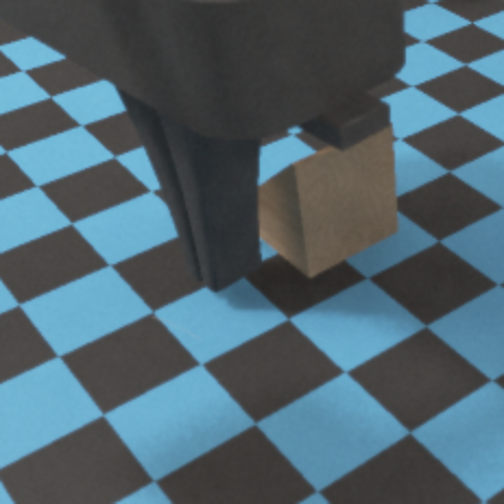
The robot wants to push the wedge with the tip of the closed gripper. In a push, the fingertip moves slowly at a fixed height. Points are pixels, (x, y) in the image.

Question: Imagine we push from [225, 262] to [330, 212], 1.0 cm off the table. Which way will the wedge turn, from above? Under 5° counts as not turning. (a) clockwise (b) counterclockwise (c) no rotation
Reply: b
